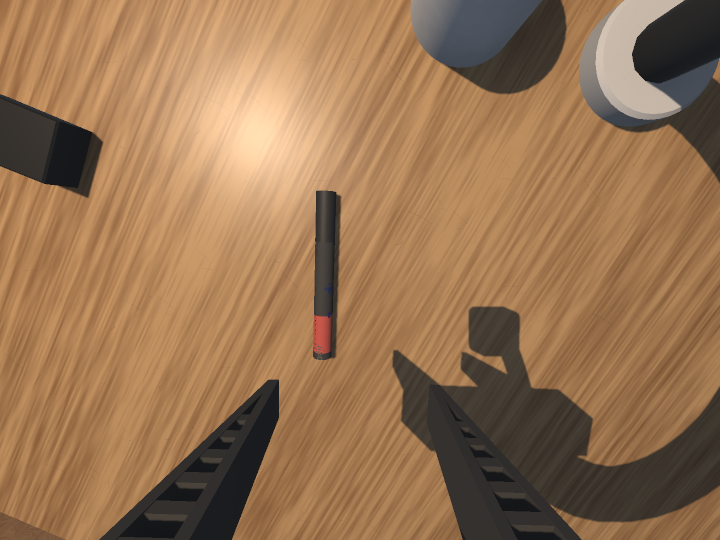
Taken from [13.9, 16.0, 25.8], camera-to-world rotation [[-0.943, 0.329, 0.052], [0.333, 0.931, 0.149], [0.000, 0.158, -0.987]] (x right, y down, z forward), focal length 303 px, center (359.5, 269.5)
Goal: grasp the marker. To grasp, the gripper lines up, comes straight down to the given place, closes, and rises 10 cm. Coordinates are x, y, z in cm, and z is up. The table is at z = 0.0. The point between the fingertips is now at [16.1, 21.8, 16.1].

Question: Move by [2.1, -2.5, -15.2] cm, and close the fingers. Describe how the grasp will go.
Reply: It's held firmly, and lifts cleanly.

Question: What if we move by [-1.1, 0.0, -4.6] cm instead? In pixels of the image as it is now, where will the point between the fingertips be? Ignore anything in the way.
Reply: [376, 340]

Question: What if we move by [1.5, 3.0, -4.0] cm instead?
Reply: [347, 415]

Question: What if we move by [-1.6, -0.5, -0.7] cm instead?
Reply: [389, 364]

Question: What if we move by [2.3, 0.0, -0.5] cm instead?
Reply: [294, 412]

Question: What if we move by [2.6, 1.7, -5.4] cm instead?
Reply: [321, 384]

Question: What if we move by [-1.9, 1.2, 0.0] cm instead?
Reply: [414, 413]

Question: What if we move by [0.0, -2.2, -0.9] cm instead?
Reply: [333, 334]

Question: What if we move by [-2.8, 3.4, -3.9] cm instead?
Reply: [432, 398]
